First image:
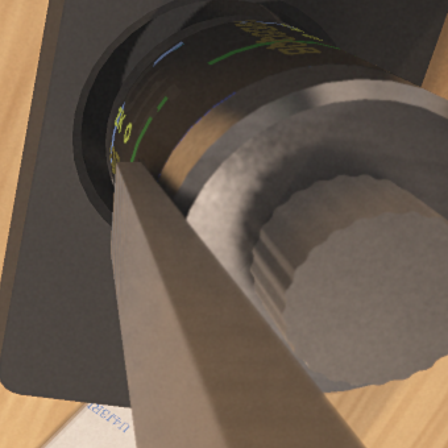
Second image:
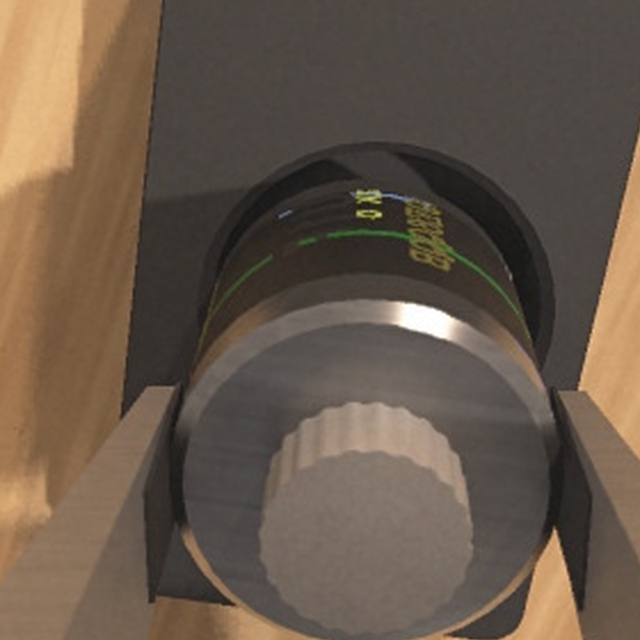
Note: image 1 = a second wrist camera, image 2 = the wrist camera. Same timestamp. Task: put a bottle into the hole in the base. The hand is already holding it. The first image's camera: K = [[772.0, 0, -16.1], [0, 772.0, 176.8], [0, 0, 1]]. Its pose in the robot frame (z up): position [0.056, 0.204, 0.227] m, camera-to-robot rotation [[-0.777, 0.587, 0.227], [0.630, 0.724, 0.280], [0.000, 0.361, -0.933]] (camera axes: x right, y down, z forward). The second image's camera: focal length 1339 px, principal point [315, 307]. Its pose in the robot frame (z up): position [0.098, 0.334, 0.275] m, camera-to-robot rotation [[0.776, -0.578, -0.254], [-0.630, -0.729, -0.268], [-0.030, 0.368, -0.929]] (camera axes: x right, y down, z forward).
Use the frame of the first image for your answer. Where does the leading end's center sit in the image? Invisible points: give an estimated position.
[224, 134]

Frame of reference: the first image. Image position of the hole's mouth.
[212, 133]

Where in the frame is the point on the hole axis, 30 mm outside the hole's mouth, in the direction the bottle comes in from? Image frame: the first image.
[262, 188]

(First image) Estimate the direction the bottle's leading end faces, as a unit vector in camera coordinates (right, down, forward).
[0.00, -0.36, 0.93]

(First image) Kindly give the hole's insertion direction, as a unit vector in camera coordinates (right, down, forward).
[0.00, -0.36, 0.93]

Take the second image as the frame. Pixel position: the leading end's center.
[364, 322]

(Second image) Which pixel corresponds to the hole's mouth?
[375, 315]

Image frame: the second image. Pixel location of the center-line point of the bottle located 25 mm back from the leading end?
[364, 390]

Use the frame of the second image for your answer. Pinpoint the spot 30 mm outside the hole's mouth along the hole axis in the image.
[377, 396]

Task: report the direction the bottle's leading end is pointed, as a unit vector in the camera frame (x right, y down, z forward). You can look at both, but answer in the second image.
[0.03, -0.37, 0.93]

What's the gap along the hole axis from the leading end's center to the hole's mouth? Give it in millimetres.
2.1 mm

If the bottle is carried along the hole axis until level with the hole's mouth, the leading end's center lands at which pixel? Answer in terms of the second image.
[364, 317]

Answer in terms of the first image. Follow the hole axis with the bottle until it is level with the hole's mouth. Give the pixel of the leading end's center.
[221, 131]

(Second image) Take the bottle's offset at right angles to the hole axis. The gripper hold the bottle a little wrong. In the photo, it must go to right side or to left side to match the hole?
Right side
